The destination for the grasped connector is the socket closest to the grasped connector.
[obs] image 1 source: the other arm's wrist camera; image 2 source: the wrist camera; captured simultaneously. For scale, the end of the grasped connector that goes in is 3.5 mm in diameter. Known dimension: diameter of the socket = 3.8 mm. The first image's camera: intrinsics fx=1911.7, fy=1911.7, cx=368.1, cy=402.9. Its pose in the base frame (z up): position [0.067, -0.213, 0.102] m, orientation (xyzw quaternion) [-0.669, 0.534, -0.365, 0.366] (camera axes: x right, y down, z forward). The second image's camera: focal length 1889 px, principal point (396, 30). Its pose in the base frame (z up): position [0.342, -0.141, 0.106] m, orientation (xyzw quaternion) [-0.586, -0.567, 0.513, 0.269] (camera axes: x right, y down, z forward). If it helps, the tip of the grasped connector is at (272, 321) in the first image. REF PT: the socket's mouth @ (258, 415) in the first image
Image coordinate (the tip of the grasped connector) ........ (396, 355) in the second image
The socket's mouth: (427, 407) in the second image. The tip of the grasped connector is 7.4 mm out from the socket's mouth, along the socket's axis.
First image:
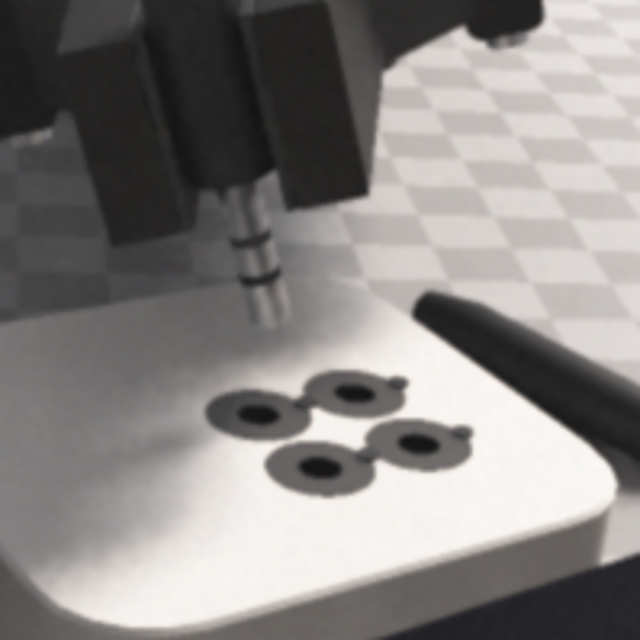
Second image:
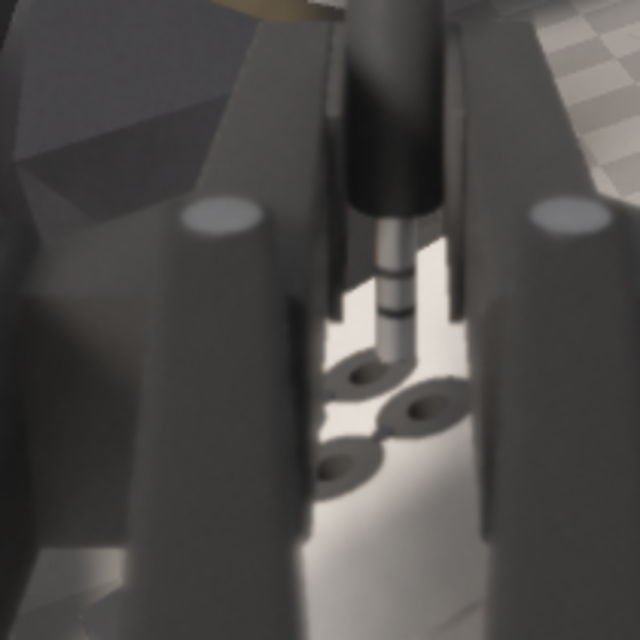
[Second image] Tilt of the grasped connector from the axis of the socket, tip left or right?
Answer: Left

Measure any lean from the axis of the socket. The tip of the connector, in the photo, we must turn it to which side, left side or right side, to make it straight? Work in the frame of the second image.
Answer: right

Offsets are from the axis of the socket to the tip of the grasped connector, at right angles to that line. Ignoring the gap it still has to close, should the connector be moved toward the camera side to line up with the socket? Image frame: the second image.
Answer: No

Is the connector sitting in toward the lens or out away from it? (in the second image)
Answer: in
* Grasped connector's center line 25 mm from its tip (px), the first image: (201, 44)
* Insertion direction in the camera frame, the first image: [-0.10, 0.88, 0.46]
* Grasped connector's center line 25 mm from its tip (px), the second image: (396, 69)
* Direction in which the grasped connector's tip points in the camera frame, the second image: [0.00, 0.94, 0.34]
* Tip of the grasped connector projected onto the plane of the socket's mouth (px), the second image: (422, 430)
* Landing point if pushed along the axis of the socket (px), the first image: (265, 398)
